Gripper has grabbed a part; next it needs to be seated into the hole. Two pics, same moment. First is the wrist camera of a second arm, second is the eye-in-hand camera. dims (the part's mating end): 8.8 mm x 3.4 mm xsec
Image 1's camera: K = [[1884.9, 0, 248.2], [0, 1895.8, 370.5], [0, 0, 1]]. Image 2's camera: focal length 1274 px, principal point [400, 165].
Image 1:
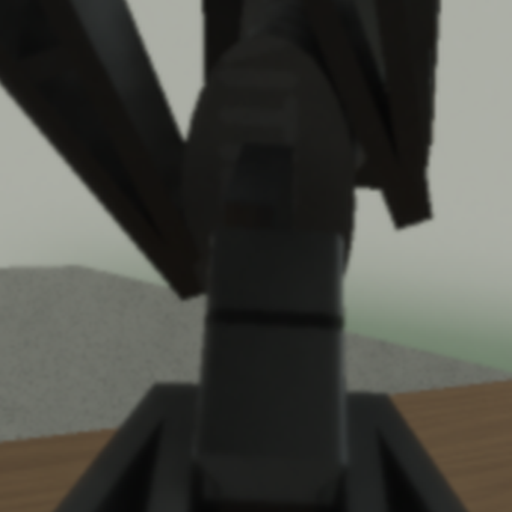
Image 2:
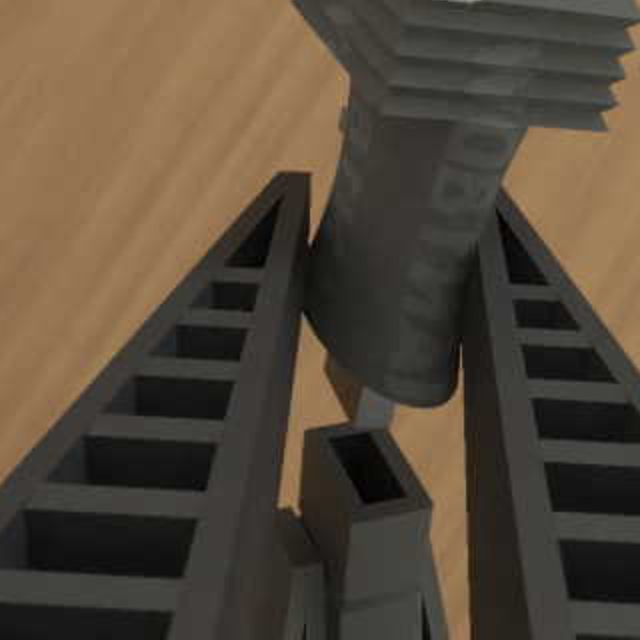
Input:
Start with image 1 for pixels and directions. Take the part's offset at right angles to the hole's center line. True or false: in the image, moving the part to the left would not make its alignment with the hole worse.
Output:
False

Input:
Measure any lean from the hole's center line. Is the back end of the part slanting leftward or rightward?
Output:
It slants rightward.

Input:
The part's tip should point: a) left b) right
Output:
b
